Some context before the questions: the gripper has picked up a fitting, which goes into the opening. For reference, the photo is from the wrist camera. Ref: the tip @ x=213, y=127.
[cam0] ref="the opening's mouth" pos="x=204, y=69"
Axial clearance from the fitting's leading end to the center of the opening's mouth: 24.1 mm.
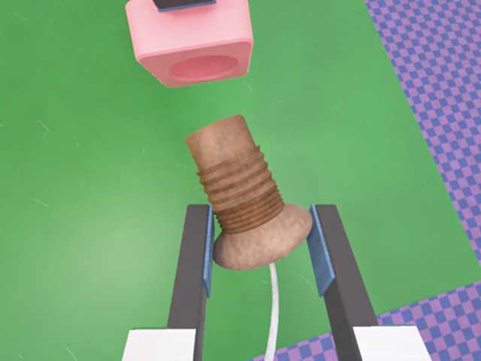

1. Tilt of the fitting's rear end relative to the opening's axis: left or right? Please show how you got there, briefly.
Tip at x=213, y=127
50 mm back along its center line: x=255, y=222
If it were straight, that would be at x=231, y=228
The difference has a component of 25.0 px right
At about 2.03 px/mm, that's 25.0 / 2.03 = 12.3 mm
Its rear end leans asin(12.3 / 50) = 14° that way, so its tip points left
=> Right

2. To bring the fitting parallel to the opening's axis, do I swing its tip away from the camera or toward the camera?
Toward

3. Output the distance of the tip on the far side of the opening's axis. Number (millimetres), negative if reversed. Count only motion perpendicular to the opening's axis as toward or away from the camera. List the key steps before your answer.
Tip at x=213, y=127, opening at x=204, y=69
Gap along the axis ≈ 24.1 mm
Pushed straight in, it lands at x=204, y=74
Its miss has a component of 4.5 px away from the camera
Scale that way ≈ 0.69 px/mm
Offset = 4.5 / 0.69 = 6.5 mm
=> 6.5
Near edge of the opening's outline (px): x=202, y=57
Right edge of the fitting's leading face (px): x=241, y=115
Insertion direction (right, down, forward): [-0.16, -0.98, -0.13]
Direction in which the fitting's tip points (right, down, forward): [-0.40, -0.91, -0.11]
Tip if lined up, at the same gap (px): x=213, y=125
